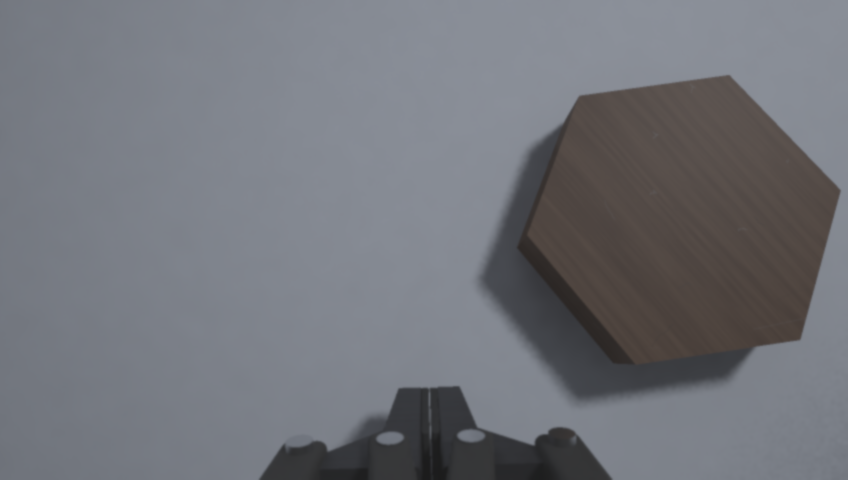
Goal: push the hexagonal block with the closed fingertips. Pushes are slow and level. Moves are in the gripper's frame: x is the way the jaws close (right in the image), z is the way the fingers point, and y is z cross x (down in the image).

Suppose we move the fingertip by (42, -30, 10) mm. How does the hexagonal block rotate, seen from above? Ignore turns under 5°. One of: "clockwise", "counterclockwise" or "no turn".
no turn

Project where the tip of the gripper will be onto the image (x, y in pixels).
(605, 275)
